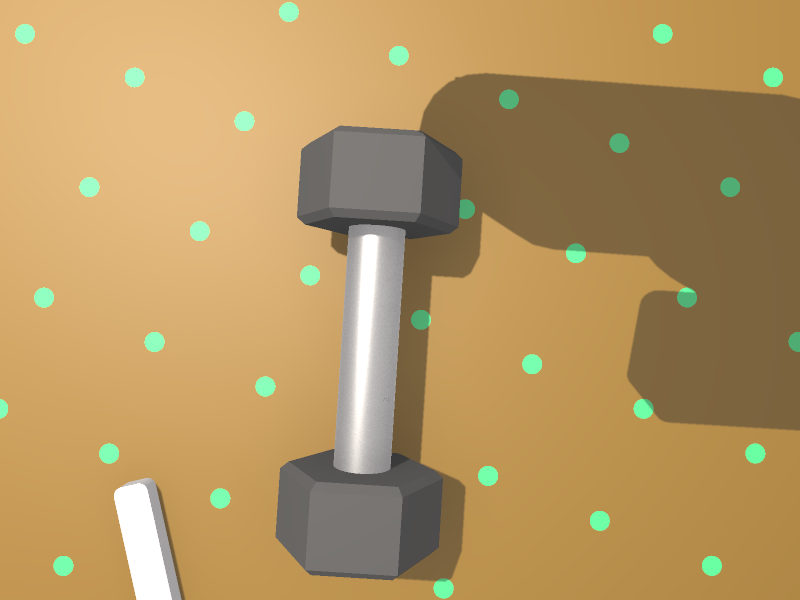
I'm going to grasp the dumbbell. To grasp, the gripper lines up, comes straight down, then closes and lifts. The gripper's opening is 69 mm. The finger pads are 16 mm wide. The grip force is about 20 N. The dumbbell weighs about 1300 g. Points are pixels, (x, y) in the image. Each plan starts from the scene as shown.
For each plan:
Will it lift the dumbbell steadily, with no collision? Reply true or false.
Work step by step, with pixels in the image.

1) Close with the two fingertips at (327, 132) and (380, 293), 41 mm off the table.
Way in: a finger hits the dumbbell at (371, 301).
Answer: false

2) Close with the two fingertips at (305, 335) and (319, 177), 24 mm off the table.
Way in: a finger hits the dumbbell at (329, 153).
Answer: false

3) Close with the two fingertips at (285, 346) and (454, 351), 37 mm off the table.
Way in: clear.
The fingers overlap it by 4 mm from their tips.
They meet a corner or a slope.
That's too steep for friction to hold.
Answer: false
